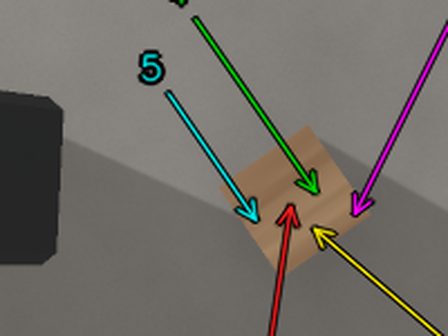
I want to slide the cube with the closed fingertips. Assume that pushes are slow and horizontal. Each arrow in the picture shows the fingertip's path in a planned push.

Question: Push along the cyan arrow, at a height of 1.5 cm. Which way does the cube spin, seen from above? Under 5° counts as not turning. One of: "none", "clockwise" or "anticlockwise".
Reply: anticlockwise
